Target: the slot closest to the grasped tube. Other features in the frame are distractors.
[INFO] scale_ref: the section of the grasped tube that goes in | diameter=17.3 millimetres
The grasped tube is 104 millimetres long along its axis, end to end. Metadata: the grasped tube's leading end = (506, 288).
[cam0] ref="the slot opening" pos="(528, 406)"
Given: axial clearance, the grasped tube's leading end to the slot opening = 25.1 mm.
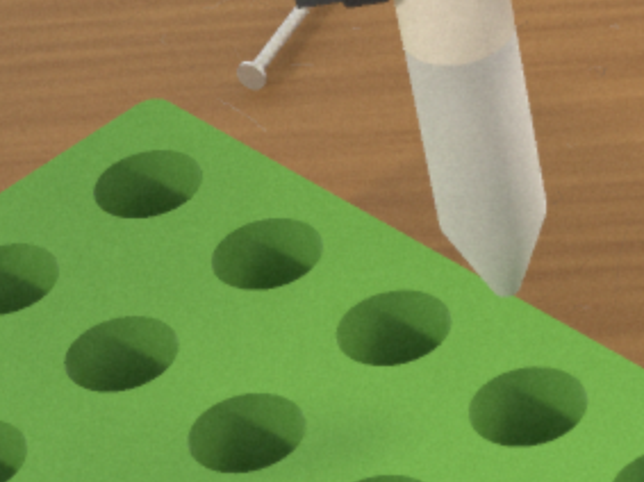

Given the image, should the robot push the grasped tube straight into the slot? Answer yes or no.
Yes. It's lined up and straight, so guide it straight in.
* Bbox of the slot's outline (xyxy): [468, 366, 587, 447]
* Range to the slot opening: 63.4 cm
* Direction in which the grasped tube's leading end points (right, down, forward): [0.12, 0.76, 0.64]
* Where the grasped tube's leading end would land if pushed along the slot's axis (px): (528, 404)
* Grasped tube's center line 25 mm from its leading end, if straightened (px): (483, 166)
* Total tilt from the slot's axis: 0 degrees
